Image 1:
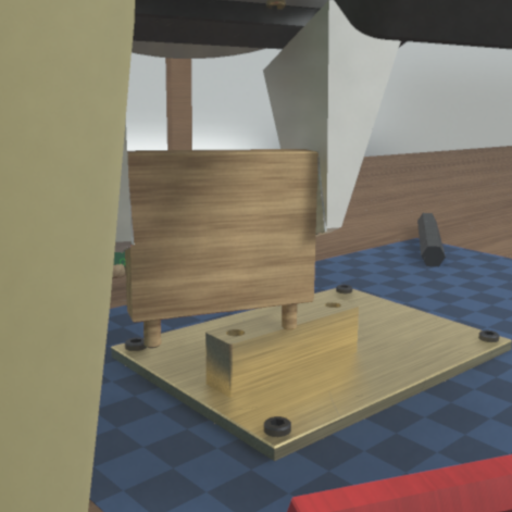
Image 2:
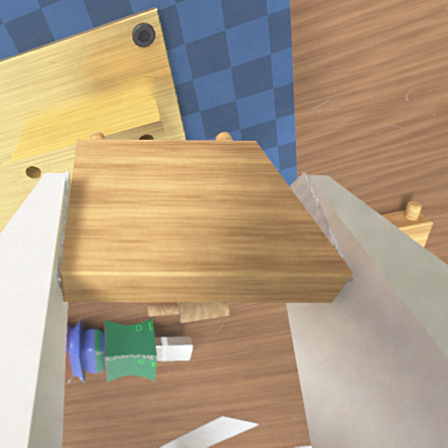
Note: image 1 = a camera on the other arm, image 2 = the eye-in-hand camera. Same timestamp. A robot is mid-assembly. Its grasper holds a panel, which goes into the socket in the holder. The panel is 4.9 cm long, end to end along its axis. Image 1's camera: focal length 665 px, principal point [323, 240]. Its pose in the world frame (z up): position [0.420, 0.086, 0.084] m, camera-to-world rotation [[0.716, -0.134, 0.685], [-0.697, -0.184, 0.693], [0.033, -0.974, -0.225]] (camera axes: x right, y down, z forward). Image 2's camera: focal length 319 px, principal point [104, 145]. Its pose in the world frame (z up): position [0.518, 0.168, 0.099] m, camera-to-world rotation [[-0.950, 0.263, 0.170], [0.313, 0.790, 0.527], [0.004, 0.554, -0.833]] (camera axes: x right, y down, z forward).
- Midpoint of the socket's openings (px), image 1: [287, 318]
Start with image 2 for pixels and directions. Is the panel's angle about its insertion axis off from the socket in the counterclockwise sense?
No.
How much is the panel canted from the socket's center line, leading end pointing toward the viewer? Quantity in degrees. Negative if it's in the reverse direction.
0
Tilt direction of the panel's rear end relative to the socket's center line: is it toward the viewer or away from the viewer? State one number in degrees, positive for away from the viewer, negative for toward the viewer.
0
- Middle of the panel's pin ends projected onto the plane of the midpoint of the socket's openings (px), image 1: [223, 337]
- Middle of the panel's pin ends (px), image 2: [160, 136]
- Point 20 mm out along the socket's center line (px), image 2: [85, 203]
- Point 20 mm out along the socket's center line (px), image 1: [288, 250]
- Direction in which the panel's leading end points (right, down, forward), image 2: [0.00, -0.55, 0.83]
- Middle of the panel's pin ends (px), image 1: [223, 336]
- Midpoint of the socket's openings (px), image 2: [88, 157]
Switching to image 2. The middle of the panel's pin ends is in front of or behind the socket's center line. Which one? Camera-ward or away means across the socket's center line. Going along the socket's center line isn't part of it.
In front
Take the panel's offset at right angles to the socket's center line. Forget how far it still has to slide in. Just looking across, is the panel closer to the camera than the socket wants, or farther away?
closer
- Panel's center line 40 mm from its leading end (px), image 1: [223, 185]
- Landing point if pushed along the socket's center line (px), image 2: [159, 136]
